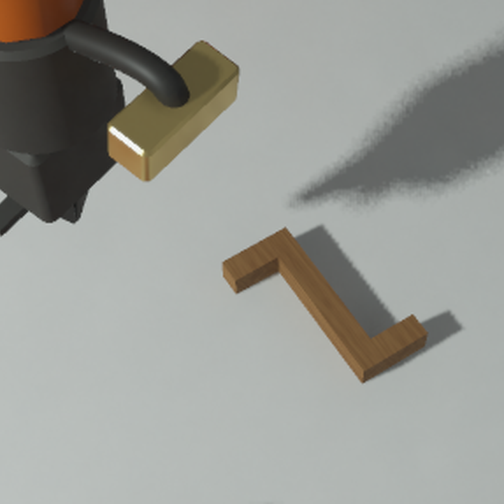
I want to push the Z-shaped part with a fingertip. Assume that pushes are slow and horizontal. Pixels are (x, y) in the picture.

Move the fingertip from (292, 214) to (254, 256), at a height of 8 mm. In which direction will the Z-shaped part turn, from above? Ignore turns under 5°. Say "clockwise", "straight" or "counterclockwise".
counterclockwise
